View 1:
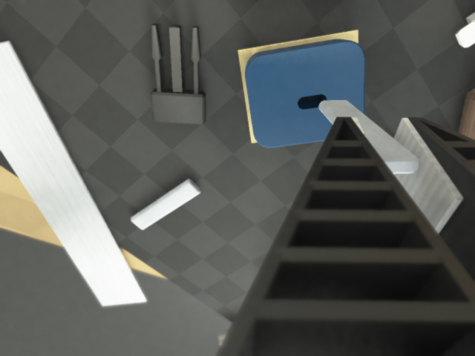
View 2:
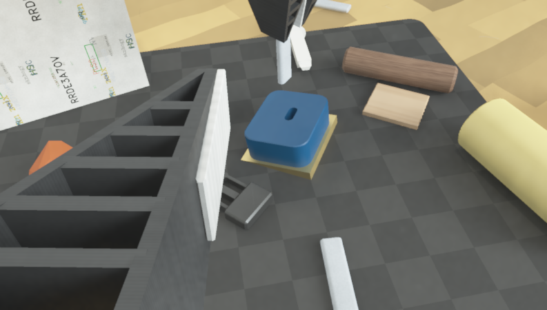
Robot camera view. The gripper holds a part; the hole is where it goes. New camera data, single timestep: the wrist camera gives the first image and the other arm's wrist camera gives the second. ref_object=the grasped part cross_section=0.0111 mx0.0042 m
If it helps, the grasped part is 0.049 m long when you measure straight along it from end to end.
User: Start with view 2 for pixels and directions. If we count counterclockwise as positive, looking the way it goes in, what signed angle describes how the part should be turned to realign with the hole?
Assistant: 9°
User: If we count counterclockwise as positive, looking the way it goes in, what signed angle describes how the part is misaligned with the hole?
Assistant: -9°
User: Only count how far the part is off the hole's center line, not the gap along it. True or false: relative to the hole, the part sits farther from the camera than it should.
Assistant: True
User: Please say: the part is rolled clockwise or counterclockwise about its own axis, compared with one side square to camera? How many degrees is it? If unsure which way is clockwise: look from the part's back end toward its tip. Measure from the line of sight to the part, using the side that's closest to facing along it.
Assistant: Clockwise, 32 degrees
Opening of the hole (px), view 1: [312, 101]
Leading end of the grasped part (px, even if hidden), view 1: [333, 105]
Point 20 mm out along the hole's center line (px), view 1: [321, 113]
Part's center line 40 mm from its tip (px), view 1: [381, 151]
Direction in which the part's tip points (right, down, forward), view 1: [-0.04, -0.49, 0.87]
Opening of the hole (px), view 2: [291, 113]
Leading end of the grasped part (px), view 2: [284, 80]
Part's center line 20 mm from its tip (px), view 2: [283, 49]
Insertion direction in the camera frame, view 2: [0.15, 0.71, 0.68]
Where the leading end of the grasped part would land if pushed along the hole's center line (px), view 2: [289, 109]
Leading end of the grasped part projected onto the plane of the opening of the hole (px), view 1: [321, 94]
